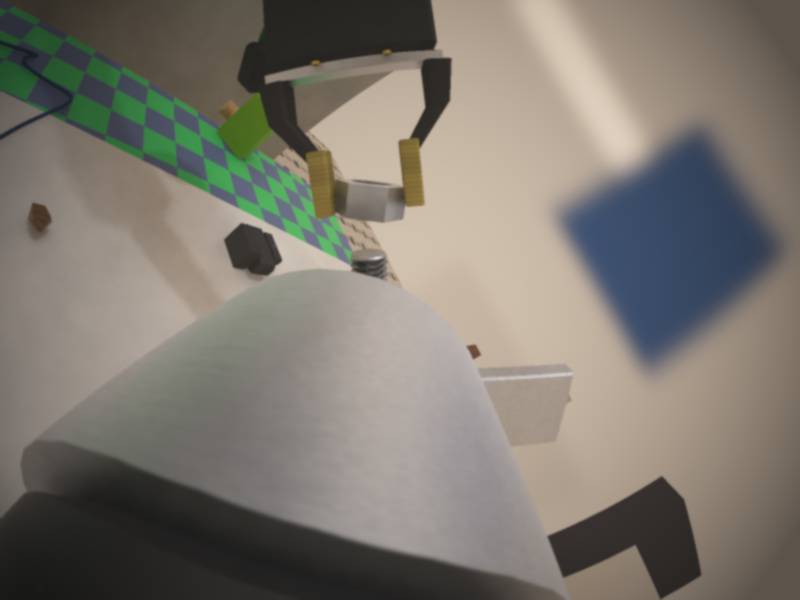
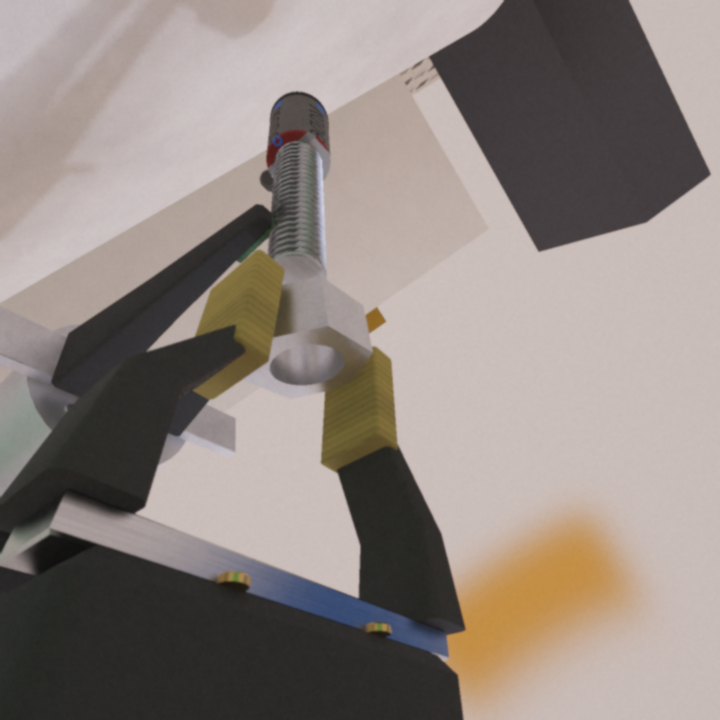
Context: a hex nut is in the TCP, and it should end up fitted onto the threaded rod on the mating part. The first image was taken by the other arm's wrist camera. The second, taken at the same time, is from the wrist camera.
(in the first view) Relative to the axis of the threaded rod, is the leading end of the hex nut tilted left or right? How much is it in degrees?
left, 8°
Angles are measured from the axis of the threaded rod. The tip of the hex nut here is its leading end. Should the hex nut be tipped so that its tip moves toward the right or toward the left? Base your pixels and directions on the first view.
Its tip should move toward the right.
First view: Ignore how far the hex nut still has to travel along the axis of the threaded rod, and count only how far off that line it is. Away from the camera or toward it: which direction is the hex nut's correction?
Toward the camera.
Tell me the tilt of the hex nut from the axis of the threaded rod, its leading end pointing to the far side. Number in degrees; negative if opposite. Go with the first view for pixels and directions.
1
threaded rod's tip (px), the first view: (368, 253)
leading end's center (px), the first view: (367, 215)
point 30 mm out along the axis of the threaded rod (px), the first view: (366, 196)
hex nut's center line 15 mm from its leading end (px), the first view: (371, 186)
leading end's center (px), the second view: (301, 318)
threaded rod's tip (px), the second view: (296, 278)
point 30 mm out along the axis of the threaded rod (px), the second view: (295, 348)
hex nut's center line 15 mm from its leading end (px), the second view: (306, 360)
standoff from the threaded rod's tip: 20 mm
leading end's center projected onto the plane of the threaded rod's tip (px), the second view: (302, 273)
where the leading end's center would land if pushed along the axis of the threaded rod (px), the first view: (368, 251)
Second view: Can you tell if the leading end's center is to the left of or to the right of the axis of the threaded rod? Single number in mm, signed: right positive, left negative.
2
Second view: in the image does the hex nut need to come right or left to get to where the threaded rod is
left
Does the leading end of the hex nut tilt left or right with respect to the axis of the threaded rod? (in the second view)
left
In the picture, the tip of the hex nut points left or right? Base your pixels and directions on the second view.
left
